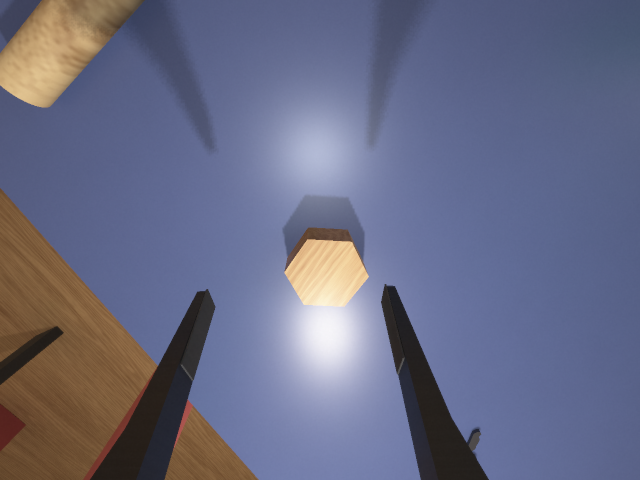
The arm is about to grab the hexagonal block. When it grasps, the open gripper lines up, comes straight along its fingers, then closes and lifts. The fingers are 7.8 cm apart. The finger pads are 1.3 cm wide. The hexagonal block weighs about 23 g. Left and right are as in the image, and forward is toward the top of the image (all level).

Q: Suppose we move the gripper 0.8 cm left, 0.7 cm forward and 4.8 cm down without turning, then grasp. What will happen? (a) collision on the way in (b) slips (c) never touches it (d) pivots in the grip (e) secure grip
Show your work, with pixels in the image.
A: Open fingertips: (222, 243) and (352, 240)
Their height above the table: 1.7 cm
Way in: a finger hits the hexagonal block at (354, 256).
Answer: a

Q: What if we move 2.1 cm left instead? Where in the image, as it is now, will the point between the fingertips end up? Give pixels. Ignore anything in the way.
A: (250, 296)

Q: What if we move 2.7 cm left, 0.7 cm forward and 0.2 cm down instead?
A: (238, 279)

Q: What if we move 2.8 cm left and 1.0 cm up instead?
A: (231, 308)

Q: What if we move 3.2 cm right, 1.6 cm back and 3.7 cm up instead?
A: (382, 389)

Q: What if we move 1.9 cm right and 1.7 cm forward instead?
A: (339, 261)
